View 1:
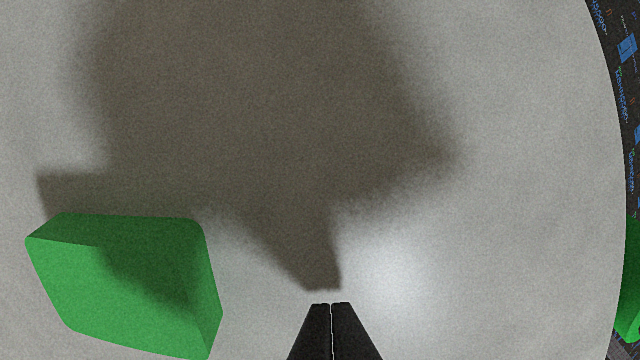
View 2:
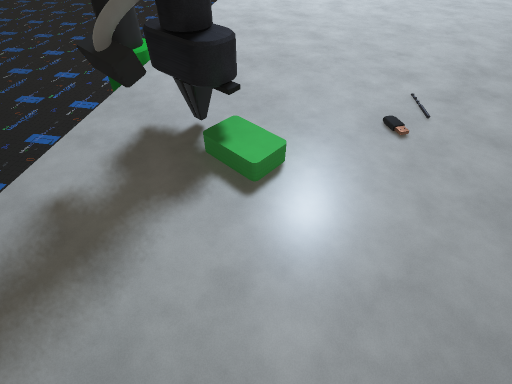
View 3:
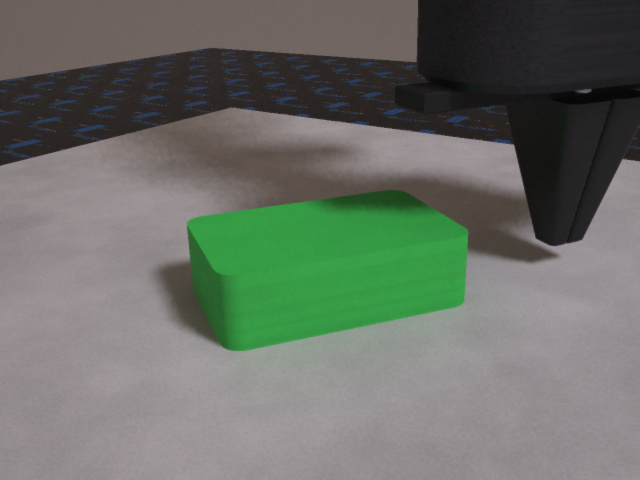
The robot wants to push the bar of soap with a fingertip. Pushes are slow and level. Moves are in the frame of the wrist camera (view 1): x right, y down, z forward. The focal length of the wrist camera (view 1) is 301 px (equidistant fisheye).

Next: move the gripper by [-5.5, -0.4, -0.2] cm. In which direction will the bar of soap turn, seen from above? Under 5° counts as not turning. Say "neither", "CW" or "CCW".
neither

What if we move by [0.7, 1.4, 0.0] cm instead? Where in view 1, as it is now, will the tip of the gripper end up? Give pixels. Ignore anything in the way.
[347, 341]
